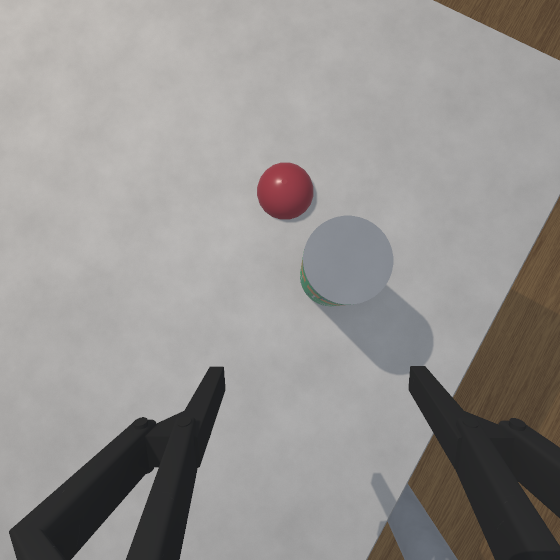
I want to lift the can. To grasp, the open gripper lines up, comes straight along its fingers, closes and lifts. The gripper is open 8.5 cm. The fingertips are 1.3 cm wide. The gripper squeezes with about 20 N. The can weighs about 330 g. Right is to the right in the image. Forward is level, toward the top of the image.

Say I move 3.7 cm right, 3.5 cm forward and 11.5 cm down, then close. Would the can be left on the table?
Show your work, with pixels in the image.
Open fingertips: (299, 306) and (405, 305)
Their height above the table: 9.5 cm
Way in: clear.
The fingers overlap it by 1.5 cm from their tips.
They meet a corner or a slope.
That's too steep for friction to hold.
Answer: Yes.
